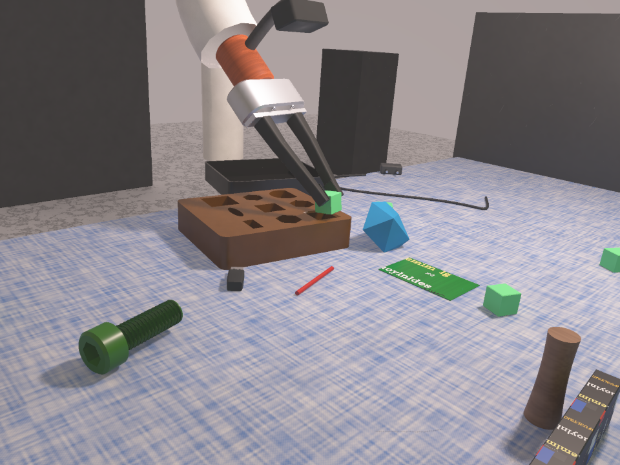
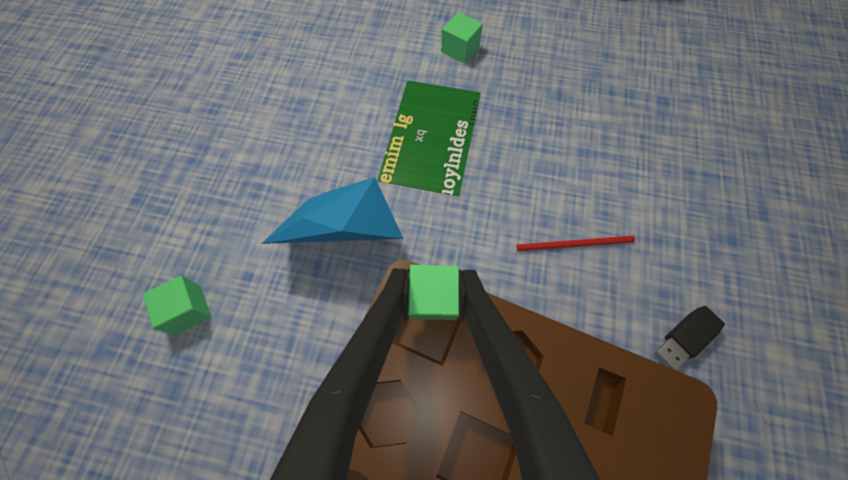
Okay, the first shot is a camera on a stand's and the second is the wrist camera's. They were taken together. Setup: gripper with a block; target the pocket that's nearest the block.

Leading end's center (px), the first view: [328, 211]
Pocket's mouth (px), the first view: [321, 214]
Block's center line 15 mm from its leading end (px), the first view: [328, 198]
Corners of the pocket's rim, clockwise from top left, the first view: [305, 212], [325, 209], [338, 216], [318, 219]
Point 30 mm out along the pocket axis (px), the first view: [323, 188]
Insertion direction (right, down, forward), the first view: [-0.06, 0.94, 0.35]
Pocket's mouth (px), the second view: [425, 322]
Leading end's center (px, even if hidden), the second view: [432, 296]
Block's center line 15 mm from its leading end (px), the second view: [433, 291]
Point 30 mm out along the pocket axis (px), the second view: [425, 307]
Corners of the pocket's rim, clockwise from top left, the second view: [411, 285], [462, 307], [440, 361], [387, 337]
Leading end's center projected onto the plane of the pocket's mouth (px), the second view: [432, 300]
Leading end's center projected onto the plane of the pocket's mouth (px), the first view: [328, 217]
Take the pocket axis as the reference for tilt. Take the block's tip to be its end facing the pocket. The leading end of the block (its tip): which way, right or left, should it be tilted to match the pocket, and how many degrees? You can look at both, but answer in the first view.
Left, 6°
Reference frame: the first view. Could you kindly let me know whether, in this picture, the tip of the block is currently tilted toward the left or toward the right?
The tip is tilted toward the right.
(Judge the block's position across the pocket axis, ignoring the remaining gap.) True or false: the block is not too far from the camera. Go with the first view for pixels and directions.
True
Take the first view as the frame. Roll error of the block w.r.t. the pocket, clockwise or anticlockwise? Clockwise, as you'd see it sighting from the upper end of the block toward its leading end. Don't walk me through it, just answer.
Anticlockwise
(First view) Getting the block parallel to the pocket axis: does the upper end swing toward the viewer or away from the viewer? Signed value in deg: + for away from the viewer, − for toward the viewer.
-3
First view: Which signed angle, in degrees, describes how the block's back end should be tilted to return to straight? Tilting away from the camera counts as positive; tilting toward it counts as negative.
-3°
